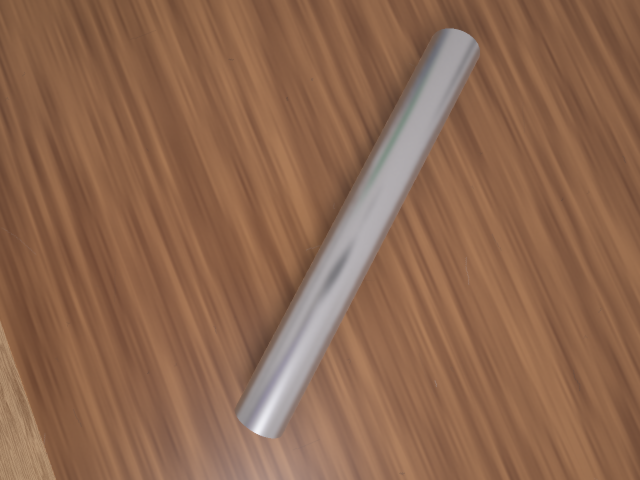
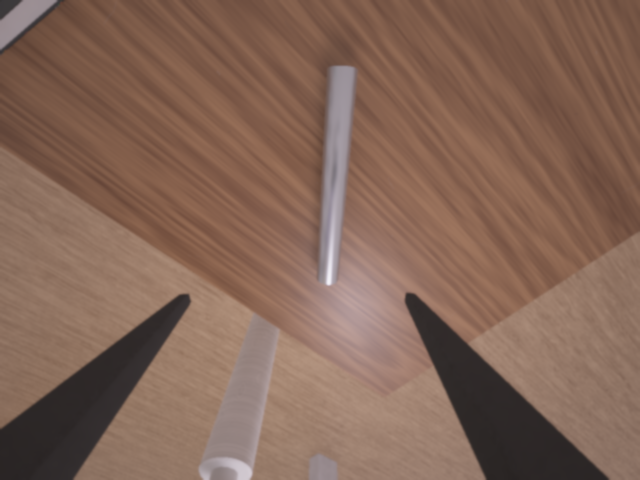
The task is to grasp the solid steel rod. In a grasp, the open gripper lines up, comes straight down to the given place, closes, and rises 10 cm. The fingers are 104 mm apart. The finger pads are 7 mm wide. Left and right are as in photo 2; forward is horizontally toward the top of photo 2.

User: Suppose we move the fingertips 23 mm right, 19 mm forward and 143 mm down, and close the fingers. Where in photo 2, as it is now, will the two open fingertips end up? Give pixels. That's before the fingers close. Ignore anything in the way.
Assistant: (278, 191) and (384, 191)

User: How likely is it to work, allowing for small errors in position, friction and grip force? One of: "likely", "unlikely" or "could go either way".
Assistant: likely
